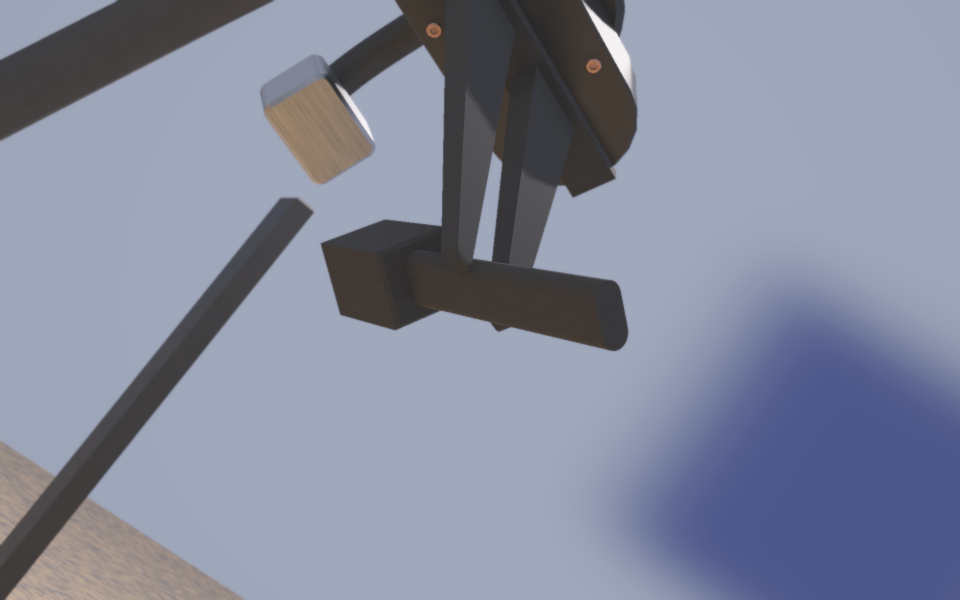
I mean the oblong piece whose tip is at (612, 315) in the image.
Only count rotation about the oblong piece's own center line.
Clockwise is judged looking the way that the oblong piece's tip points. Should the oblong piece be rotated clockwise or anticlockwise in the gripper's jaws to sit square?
clockwise
